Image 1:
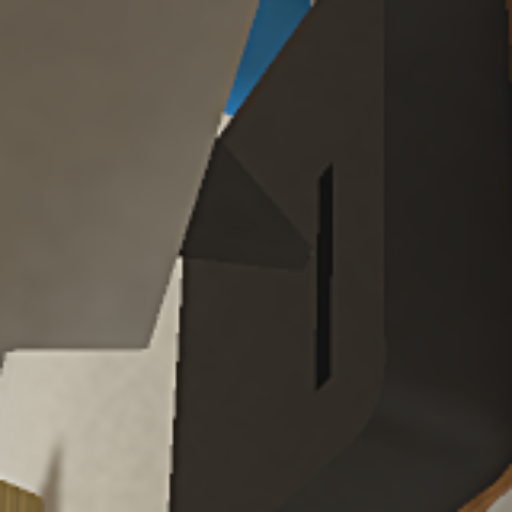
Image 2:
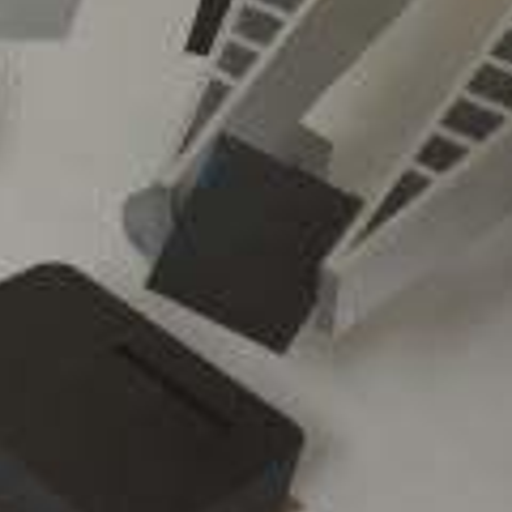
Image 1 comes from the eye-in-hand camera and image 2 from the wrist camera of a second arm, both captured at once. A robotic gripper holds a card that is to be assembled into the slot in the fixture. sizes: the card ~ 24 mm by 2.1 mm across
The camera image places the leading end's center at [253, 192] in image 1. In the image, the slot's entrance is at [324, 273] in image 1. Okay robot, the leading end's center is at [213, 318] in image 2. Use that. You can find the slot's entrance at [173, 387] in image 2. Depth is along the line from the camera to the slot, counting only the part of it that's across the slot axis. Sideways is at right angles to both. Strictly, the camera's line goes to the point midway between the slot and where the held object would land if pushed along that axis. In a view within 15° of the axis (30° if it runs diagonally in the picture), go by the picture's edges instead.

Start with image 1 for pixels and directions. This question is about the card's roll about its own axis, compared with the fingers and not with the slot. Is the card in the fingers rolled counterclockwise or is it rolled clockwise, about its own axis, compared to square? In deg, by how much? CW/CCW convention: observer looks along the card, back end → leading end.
counterclockwise, 18°
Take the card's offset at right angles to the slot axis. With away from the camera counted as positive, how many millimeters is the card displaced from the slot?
-4.5 mm
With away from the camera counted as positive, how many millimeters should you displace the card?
4.5 mm
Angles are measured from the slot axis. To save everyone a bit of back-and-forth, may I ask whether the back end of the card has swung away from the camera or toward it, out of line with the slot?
Toward
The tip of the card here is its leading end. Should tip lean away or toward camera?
toward
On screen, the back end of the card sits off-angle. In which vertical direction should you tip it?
Up
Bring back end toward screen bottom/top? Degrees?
Toward screen top, 10°
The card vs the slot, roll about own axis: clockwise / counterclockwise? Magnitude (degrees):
counterclockwise, 27°
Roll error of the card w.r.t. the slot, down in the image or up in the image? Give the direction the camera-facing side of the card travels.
up
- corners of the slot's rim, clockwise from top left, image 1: [333, 160], [330, 376], [314, 392], [318, 178]
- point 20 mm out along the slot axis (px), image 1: [129, 203]
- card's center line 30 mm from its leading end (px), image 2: [290, 181]
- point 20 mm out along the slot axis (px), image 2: [197, 285]
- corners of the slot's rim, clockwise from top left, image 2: [112, 349], [124, 344], [238, 427], [227, 434]
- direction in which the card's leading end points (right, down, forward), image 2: [-0.25, 0.66, 0.71]
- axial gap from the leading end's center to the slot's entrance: 11.0 mm
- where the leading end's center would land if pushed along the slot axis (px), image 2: [200, 373]
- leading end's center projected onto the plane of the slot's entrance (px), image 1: [361, 232]
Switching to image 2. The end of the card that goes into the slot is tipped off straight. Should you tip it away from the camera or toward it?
toward
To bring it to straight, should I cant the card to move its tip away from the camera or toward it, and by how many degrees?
Tip toward the camera, 8°
